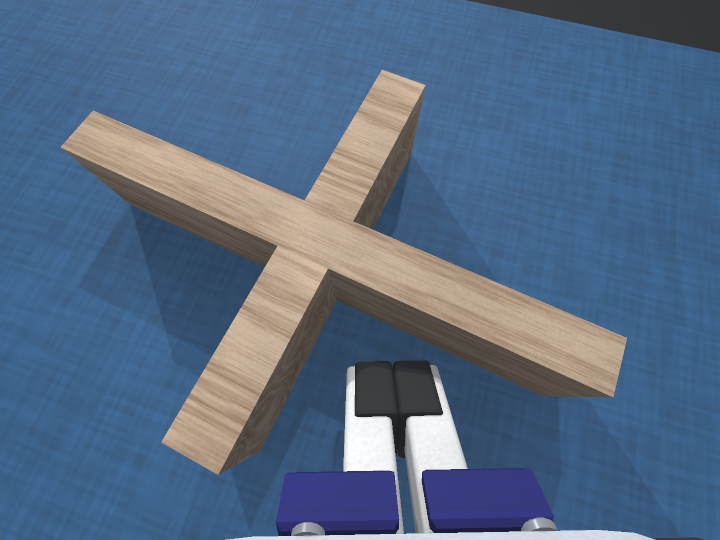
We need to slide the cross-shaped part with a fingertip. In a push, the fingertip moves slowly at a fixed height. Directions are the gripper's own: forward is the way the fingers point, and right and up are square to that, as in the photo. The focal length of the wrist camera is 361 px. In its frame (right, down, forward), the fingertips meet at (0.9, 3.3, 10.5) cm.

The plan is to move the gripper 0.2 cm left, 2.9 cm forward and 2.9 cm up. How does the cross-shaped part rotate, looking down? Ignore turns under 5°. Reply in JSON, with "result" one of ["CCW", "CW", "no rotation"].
{"result": "CCW"}
